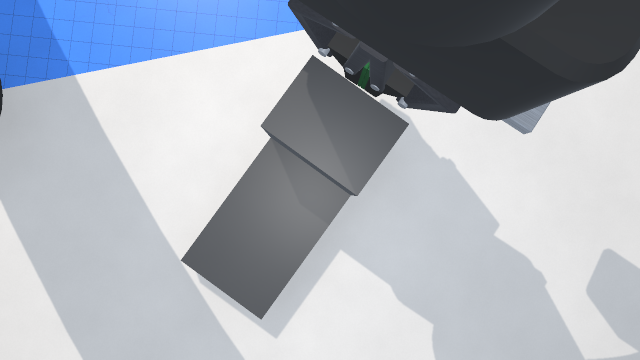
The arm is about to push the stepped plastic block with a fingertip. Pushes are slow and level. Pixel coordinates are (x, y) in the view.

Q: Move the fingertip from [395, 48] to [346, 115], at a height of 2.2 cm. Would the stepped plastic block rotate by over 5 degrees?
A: No
